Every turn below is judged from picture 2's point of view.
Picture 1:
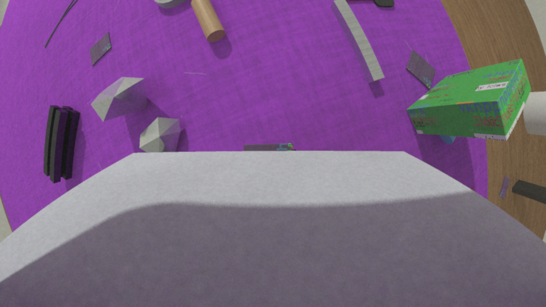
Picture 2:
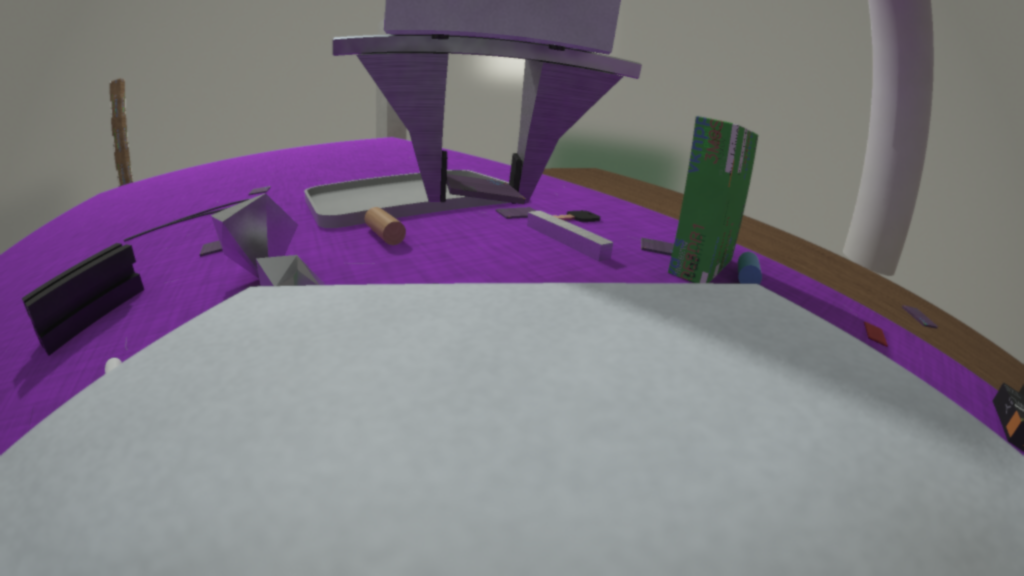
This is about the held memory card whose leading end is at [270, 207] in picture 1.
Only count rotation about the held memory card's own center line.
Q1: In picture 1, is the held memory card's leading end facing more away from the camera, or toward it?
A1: away
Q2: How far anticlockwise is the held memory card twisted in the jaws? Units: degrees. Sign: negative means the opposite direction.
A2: -7
